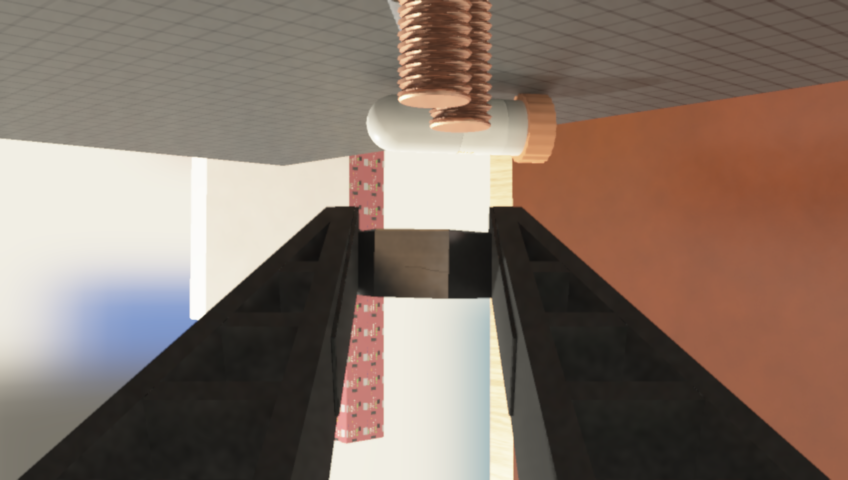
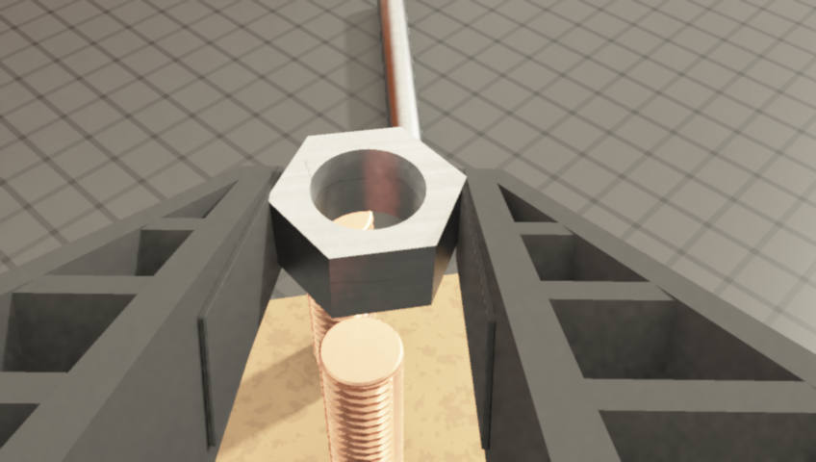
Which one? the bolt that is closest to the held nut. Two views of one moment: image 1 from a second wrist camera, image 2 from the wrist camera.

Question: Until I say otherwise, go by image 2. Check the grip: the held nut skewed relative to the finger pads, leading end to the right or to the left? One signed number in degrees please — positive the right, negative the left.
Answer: -1.2

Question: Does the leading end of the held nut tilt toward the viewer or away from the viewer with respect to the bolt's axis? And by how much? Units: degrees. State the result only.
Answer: Away, 0.2 deg

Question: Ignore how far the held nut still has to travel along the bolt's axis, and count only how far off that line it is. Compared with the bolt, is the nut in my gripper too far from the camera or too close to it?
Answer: It's too close to the camera.

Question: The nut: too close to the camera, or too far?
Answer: Too close
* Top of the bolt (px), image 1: (434, 101)
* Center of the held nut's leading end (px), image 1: (424, 231)
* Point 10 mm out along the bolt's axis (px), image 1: (434, 164)
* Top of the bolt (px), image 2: (360, 348)
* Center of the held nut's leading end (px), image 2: (368, 250)
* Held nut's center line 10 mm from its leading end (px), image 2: (368, 188)
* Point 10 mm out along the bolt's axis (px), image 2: (358, 302)
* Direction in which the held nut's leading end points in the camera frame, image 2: [-0.03, 0.69, 0.73]
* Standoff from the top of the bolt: 20.7 mm
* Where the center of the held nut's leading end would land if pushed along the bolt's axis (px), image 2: (372, 352)
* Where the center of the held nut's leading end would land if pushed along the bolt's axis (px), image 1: (424, 101)

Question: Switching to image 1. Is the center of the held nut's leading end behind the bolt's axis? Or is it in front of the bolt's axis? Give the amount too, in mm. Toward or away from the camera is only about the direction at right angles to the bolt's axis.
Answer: In front, 0.6 mm

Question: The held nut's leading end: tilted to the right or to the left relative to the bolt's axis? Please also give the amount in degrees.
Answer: Right, 1.2 deg
